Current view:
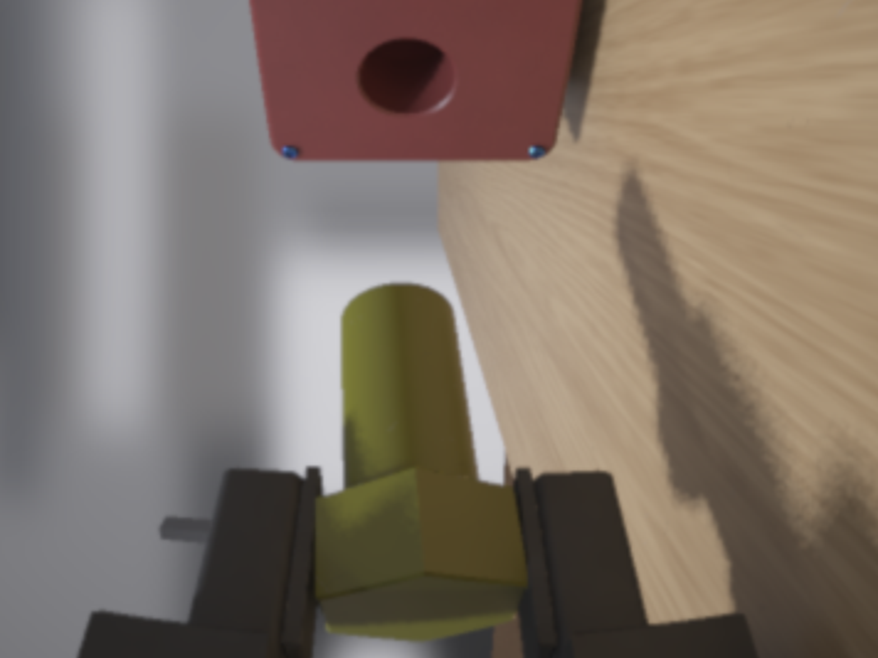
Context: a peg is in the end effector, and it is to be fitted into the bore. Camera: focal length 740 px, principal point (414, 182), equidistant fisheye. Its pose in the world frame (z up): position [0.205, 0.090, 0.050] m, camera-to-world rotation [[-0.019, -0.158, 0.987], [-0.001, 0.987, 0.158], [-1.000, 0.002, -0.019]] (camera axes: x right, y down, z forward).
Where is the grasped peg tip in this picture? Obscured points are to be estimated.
(397, 321)
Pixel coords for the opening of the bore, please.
(407, 79)
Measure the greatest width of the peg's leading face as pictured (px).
115
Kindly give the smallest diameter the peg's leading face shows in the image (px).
74
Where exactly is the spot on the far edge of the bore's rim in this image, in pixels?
(407, 115)
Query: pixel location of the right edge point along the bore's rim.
(454, 79)
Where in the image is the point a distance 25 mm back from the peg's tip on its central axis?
(407, 437)
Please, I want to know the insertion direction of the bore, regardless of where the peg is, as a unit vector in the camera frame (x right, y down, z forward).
[-0.02, -0.71, 0.71]
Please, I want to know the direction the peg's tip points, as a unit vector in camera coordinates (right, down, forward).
[-0.08, -0.62, 0.78]
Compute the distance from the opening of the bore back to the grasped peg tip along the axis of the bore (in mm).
68.1
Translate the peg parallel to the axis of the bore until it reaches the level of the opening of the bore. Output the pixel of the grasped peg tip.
(398, 90)
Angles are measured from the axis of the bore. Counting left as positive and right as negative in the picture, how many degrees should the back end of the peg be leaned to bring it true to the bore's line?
3.4°
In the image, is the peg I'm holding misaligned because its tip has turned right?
No
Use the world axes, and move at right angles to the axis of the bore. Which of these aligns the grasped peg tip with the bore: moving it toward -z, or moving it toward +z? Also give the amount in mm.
2.3 mm -z
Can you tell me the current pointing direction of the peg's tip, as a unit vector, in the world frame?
[0.87, -0.49, 0.06]
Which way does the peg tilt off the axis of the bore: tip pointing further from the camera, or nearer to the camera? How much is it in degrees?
6.4° further
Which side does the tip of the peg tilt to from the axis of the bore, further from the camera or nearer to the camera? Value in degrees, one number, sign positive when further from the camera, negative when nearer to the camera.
6.4
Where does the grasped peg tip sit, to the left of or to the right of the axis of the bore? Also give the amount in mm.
2.3 mm left
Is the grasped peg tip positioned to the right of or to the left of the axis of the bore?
left
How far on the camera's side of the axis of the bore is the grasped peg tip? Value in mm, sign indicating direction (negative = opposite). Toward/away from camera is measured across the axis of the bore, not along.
-3.4
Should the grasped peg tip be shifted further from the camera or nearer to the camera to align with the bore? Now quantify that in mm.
3.4 mm nearer
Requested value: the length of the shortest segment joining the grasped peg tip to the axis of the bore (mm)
4.1
